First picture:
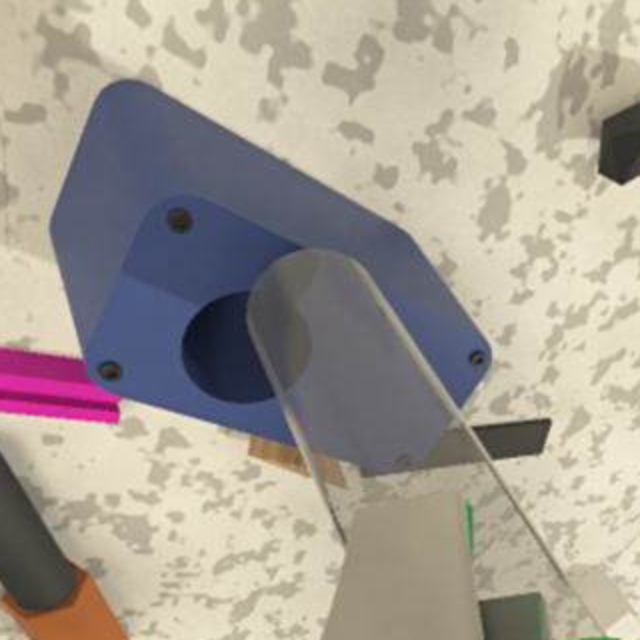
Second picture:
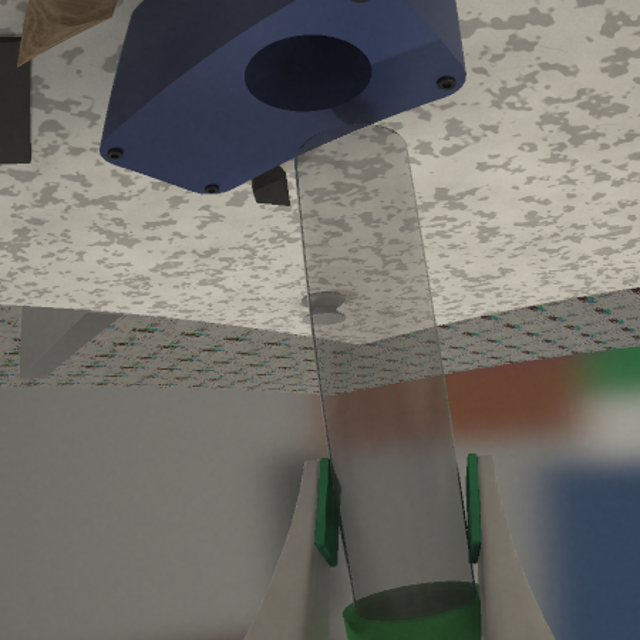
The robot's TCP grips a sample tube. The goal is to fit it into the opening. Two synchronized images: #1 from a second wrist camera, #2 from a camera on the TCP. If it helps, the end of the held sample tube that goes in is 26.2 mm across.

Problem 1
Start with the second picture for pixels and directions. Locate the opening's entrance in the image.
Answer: (308, 76)
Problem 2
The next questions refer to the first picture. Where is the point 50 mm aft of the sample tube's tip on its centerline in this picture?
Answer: (397, 466)
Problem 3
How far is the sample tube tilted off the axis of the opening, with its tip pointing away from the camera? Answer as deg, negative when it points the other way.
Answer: 5
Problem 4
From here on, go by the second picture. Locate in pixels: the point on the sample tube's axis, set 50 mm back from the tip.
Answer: (377, 354)
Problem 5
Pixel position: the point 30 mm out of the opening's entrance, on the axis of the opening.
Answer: (305, 188)
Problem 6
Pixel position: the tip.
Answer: (350, 152)
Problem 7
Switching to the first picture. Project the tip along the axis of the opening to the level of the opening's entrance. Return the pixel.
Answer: (296, 281)
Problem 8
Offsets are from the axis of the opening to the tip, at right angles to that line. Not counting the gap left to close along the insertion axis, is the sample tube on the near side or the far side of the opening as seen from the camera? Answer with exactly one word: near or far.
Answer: near
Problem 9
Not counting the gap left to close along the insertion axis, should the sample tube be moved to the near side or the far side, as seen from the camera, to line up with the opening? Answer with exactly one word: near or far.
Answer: far
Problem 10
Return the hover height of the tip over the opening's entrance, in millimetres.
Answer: 12 mm
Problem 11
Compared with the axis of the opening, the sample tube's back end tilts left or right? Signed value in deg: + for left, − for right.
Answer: 1
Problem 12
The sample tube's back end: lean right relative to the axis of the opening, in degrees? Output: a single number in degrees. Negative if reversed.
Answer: -1
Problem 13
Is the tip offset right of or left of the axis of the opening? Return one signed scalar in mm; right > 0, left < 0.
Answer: 15
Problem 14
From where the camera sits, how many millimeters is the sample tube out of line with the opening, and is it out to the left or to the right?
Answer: 15 mm, to the right
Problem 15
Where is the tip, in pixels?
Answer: (314, 312)
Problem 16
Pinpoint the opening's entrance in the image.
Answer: (248, 350)
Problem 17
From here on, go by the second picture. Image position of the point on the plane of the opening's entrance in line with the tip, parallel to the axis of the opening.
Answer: (349, 114)
